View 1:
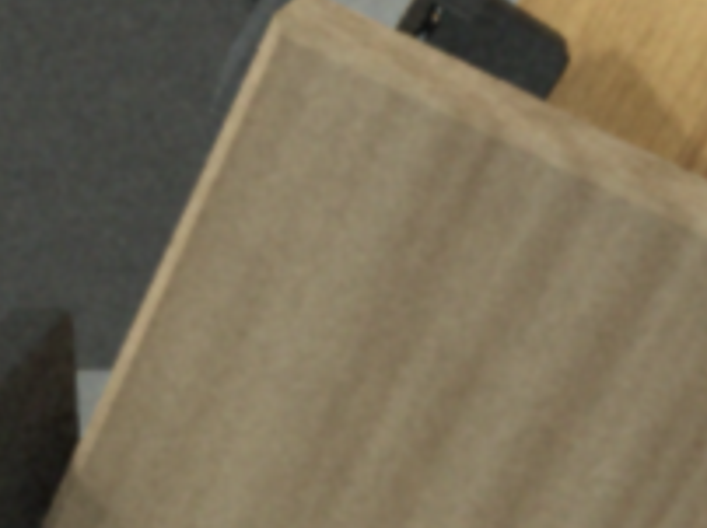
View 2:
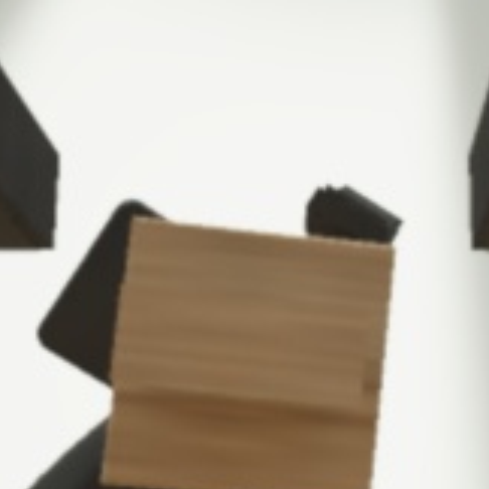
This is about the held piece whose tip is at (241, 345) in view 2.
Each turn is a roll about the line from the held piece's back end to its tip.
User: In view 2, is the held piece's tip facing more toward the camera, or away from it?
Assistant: toward

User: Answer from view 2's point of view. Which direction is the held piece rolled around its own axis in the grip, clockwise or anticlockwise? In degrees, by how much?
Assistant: anticlockwise, 26°

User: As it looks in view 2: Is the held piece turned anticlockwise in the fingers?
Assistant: yes
